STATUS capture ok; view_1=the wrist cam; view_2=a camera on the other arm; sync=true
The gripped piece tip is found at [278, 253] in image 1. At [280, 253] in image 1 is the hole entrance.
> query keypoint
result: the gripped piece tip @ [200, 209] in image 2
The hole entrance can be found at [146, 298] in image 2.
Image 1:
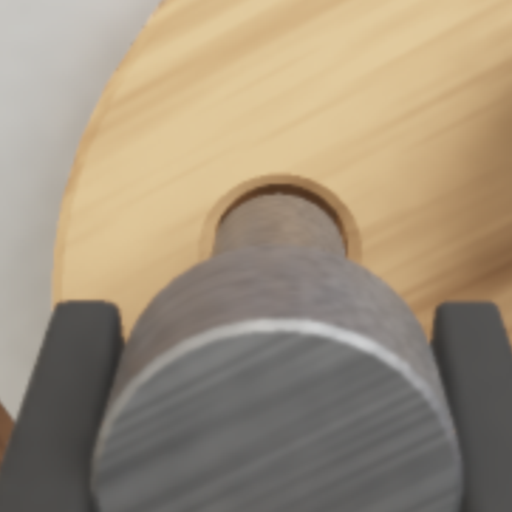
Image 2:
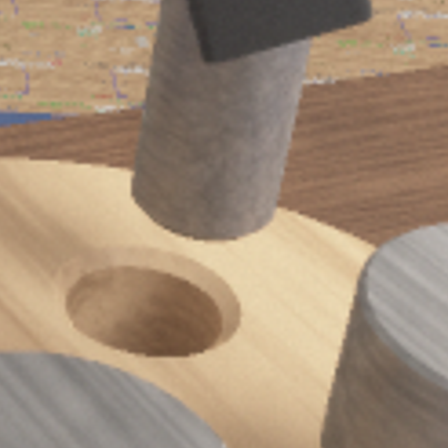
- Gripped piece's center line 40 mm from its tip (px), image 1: [278, 451]
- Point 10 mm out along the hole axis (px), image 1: [280, 286]
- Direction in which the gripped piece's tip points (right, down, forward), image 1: [-0.04, -0.39, 0.92]
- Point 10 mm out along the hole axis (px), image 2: [161, 208]
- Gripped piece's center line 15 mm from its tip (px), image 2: [227, 63]
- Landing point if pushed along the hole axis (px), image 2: [183, 299]
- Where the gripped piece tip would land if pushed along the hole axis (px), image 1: [278, 222]
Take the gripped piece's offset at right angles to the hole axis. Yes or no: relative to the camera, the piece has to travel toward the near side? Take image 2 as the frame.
Yes
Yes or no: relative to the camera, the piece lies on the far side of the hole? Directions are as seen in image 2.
Yes
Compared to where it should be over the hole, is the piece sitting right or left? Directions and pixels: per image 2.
right
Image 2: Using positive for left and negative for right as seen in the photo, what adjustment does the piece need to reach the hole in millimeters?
+3.4 mm
